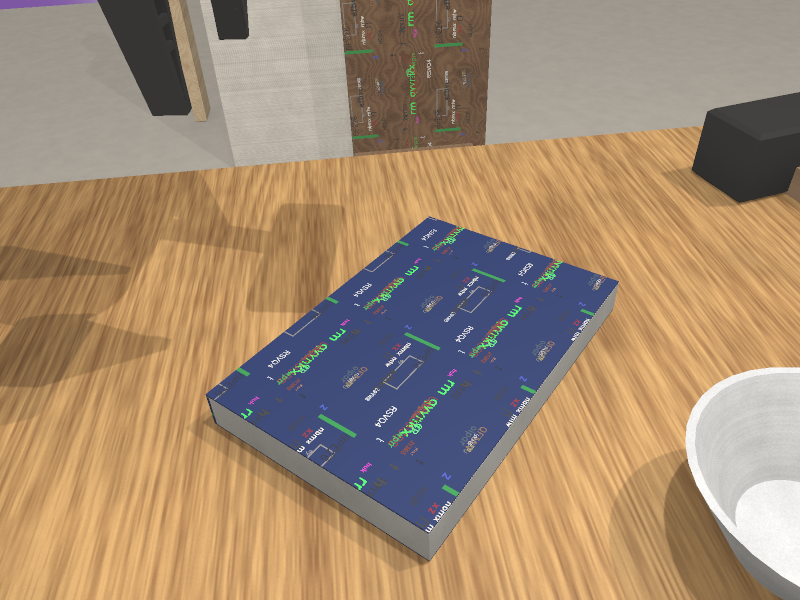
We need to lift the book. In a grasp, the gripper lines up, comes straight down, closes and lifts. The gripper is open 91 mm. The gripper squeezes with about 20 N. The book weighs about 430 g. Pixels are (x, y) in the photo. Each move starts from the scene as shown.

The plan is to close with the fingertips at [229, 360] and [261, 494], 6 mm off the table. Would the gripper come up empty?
Yes.

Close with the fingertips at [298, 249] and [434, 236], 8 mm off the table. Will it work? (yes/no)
no
